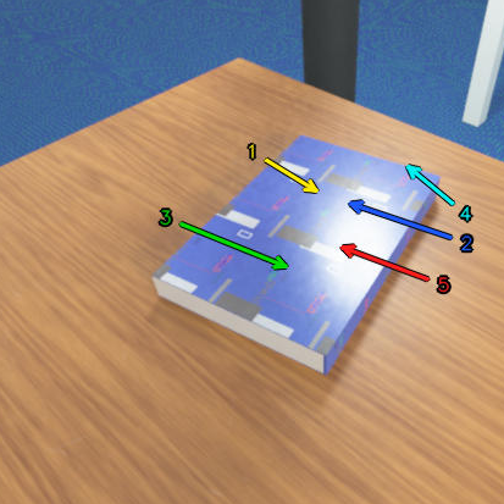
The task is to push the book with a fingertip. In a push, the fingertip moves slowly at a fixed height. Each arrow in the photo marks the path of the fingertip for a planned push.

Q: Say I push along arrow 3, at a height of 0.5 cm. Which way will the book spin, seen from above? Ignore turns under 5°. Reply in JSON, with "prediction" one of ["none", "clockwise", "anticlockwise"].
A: {"prediction": "anticlockwise"}

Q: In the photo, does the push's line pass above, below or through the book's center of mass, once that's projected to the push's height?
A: Below it

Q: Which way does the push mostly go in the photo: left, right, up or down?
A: right
